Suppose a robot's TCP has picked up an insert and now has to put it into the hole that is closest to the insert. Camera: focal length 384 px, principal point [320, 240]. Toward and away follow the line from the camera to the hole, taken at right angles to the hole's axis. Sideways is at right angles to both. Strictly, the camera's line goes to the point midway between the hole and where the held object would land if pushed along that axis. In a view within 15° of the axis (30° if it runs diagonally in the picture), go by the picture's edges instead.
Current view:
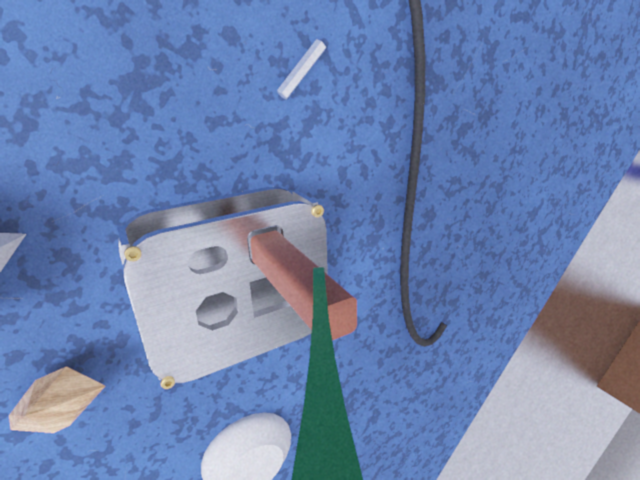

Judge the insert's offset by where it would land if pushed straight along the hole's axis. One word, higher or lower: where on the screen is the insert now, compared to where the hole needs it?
lower
